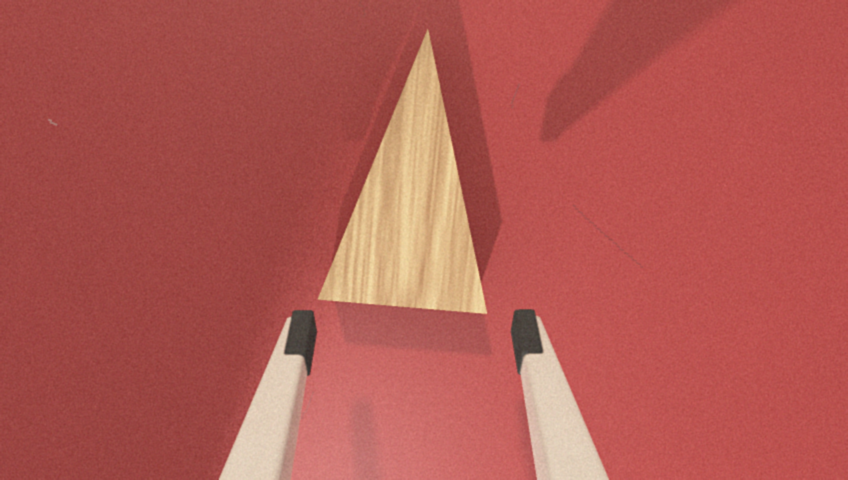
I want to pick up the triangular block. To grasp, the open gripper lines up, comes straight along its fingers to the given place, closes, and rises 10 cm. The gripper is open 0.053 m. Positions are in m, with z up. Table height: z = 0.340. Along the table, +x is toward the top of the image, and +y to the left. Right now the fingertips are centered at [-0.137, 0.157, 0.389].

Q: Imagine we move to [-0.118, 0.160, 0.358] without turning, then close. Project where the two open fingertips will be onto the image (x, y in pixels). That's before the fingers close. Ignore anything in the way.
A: [323, 227] and [490, 227]

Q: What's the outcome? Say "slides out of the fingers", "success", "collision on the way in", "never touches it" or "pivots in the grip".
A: success
